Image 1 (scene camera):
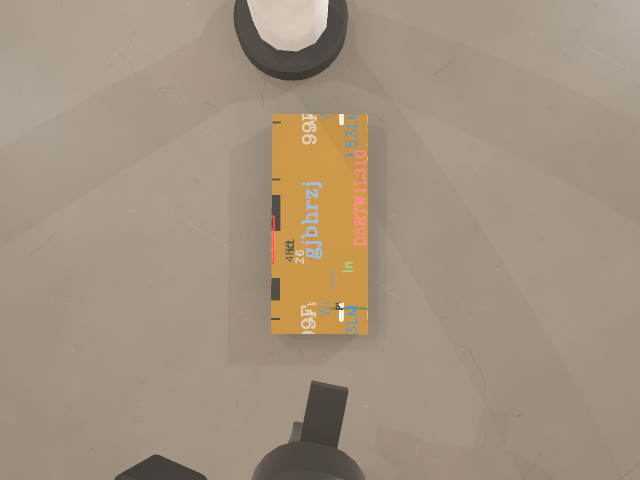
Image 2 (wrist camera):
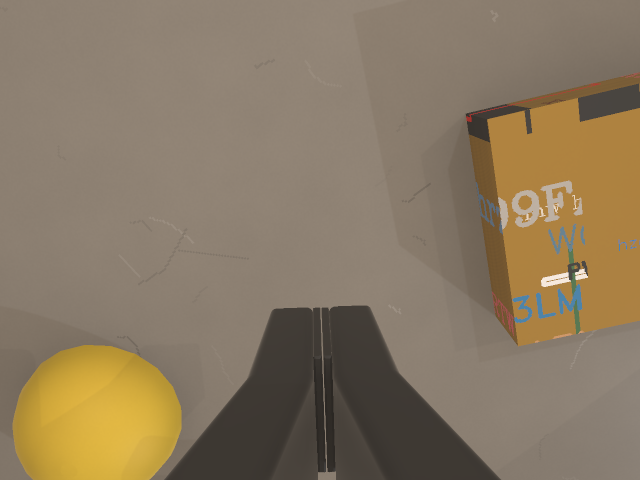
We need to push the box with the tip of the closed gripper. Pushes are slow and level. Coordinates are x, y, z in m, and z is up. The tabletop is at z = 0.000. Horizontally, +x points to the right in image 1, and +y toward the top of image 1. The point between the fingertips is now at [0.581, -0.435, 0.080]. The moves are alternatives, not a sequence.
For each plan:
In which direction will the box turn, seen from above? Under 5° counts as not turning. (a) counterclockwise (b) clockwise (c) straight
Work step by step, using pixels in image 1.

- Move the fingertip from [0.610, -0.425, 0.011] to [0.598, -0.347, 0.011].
Center of mass: [319, 224]
Path: [347, 390] to [332, 289]
Looking along the push, its line passes 0.002 m right of the center of mass.
That leaves almost no lever to turn it.
Answer: c

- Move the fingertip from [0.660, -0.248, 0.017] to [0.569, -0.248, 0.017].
Center of mass: [319, 224]
Path: [412, 162] to [294, 162]
Looking along the push, its line passes 0.048 m right of the center of mass.
Pushing on the right turns it counterclockwise.
Answer: a
